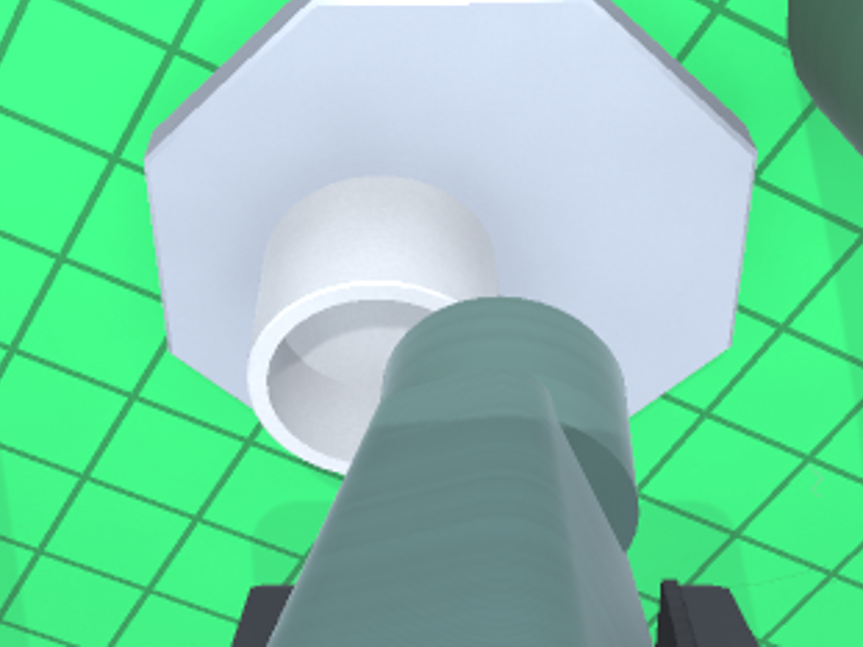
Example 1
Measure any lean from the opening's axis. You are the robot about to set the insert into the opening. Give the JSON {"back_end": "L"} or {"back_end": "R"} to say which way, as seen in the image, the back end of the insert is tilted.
{"back_end": "L"}

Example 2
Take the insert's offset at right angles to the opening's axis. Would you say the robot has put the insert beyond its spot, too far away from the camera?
No

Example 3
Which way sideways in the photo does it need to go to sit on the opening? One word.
left

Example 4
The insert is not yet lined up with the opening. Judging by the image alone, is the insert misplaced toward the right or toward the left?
Toward the right
